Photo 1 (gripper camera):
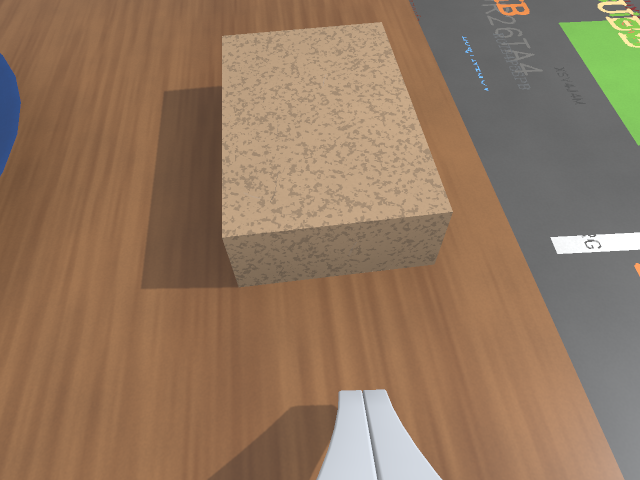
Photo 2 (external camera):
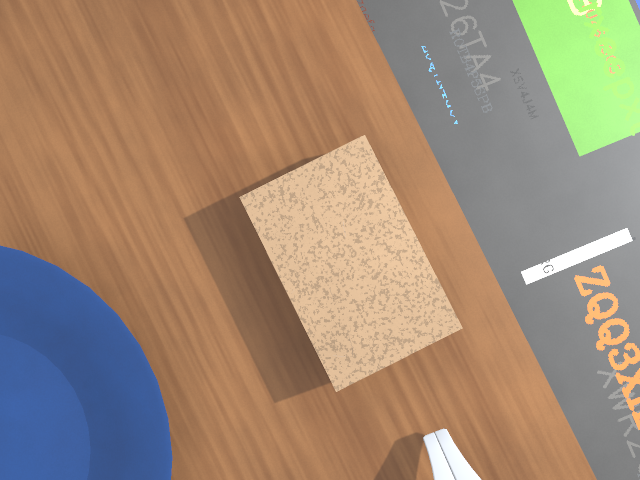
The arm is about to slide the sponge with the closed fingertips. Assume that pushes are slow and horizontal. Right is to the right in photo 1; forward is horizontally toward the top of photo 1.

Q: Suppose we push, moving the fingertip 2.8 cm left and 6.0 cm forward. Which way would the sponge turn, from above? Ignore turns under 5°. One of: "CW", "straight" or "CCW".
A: CW

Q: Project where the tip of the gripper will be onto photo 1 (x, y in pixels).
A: (274, 223)

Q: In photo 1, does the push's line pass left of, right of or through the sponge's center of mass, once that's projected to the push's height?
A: Left of it
